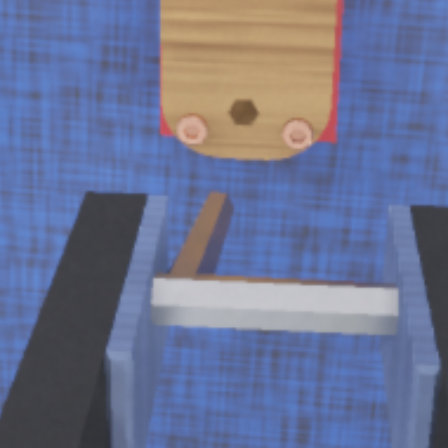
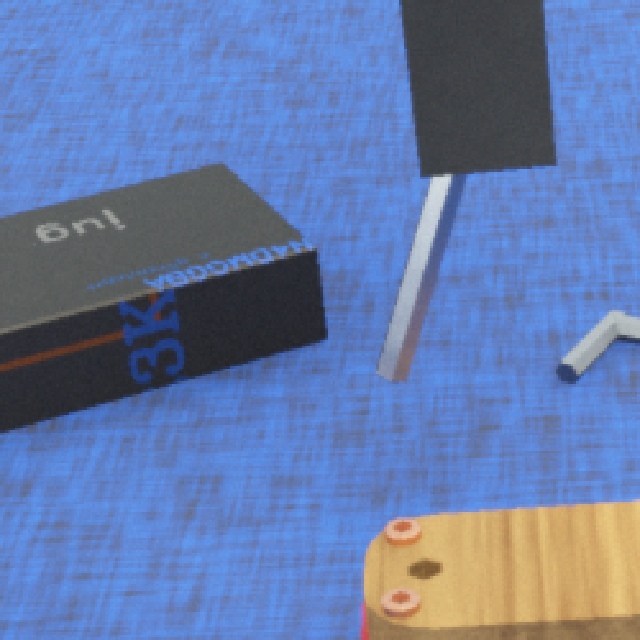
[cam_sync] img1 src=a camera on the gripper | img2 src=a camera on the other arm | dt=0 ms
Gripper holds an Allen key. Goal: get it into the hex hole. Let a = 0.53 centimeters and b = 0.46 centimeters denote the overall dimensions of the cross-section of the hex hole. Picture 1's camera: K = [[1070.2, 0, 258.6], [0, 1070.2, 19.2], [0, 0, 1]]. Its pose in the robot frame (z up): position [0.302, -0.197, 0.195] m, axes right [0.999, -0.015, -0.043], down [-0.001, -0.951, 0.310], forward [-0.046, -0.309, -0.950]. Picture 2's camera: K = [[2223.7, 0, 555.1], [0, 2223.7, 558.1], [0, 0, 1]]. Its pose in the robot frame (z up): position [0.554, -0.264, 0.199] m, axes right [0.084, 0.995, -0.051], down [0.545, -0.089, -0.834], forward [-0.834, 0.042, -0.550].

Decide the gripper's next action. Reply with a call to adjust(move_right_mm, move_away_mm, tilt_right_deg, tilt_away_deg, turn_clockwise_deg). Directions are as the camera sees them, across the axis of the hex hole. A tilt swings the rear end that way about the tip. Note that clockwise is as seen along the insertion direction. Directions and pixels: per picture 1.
adjust(1.7, -2.2, 2, 19, 0)
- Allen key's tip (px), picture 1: (218, 206)
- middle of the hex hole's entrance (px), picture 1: (243, 113)
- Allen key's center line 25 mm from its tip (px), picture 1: (205, 237)
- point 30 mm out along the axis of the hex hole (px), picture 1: (231, 194)
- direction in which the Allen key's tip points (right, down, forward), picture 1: [0.02, 0.02, 1.00]
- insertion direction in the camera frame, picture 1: [0.04, -0.31, 0.95]
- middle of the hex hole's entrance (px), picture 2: (424, 568)
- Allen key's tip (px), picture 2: (391, 374)
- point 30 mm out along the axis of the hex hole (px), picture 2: (406, 382)
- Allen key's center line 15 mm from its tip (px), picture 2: (419, 278)
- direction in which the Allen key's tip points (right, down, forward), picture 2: [-0.28, 0.80, 0.52]
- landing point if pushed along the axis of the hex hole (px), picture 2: (410, 561)
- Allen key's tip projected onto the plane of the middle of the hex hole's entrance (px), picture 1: (232, 123)
